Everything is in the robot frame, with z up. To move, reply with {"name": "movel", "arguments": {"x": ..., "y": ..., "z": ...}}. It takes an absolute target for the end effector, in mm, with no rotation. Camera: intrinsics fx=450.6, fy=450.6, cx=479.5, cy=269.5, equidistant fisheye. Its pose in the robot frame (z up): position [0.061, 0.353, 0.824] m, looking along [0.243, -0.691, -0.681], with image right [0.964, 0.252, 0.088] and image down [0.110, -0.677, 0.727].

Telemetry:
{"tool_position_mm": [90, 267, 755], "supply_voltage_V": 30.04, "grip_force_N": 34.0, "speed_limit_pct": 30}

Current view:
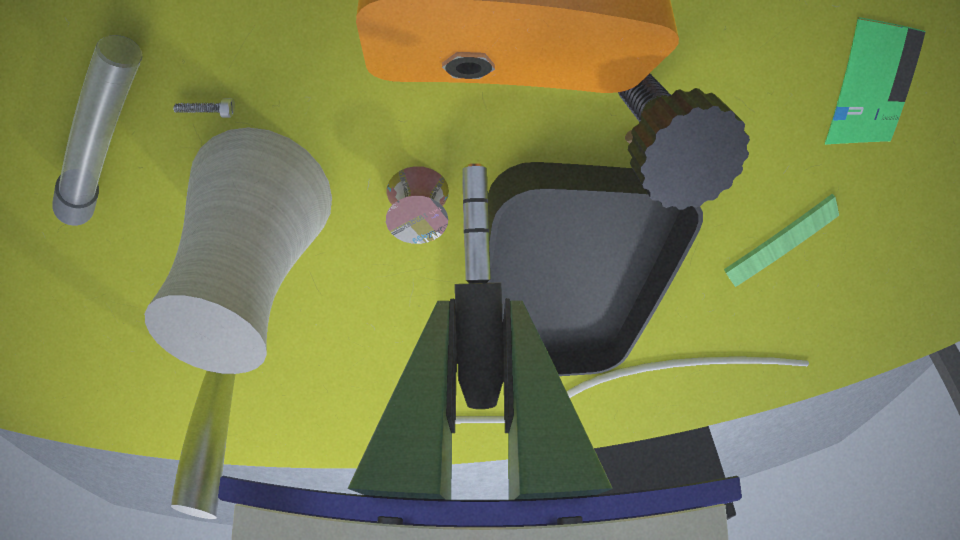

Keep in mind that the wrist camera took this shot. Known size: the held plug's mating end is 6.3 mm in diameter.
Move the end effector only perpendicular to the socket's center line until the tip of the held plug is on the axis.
{"name": "movel", "arguments": {"x": 89, "y": 266, "z": 755}}
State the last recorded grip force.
34.0 N
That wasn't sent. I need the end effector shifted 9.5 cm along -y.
{"name": "movel", "arguments": {"x": 90, "y": 172, "z": 755}}
